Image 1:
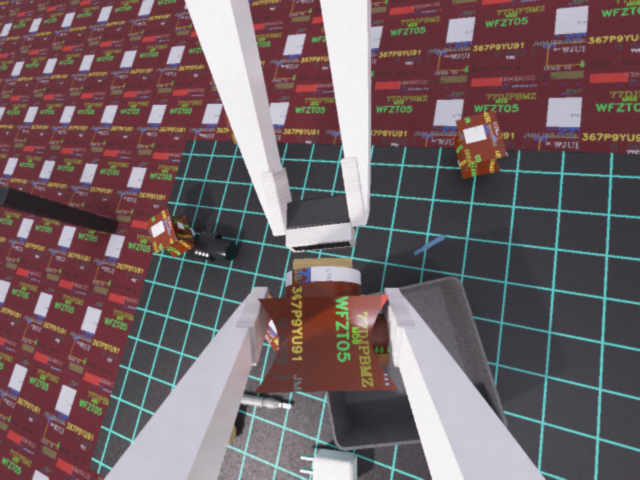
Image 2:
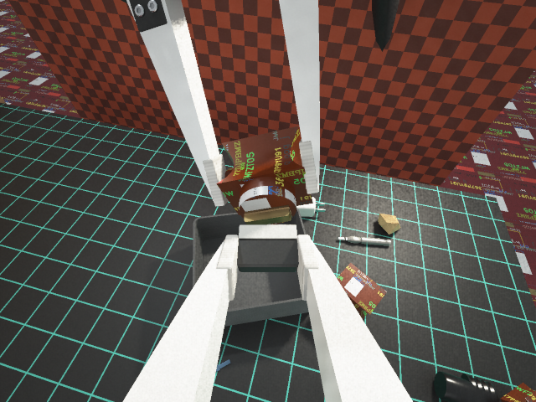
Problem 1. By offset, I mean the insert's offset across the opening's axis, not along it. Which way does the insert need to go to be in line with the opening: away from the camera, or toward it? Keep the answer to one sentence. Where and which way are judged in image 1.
It needs to go toward the camera.
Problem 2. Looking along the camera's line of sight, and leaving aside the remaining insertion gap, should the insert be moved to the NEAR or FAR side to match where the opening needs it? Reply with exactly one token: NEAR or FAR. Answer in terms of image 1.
NEAR
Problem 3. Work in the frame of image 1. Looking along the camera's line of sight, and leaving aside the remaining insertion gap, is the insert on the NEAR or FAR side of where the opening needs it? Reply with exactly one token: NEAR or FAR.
FAR
